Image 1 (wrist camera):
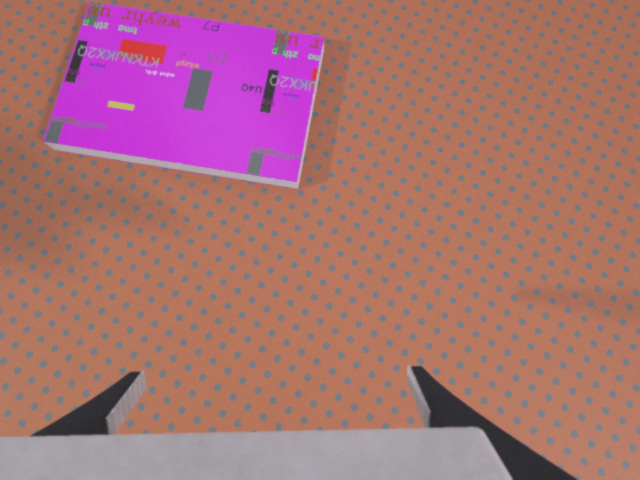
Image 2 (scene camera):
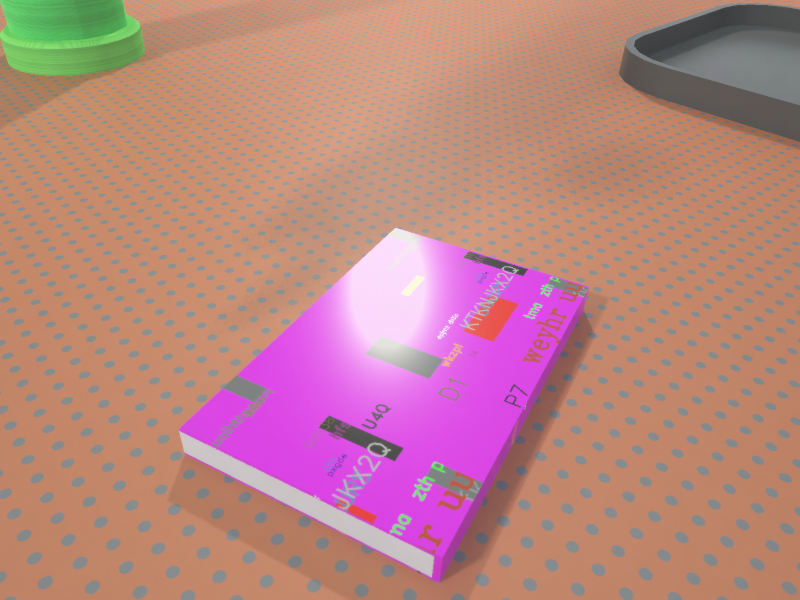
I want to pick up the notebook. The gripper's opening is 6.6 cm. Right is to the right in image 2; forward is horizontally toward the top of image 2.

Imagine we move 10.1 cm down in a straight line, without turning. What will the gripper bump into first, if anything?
The table
